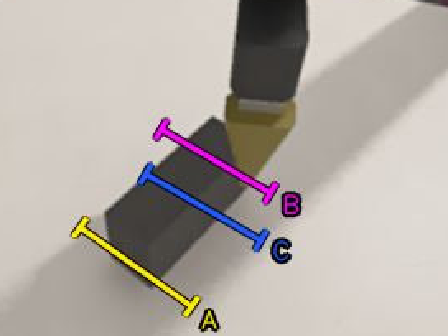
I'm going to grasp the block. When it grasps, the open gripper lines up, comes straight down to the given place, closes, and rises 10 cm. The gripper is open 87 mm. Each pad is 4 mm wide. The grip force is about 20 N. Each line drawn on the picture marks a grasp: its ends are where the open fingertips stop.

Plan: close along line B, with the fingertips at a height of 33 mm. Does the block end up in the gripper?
Yes
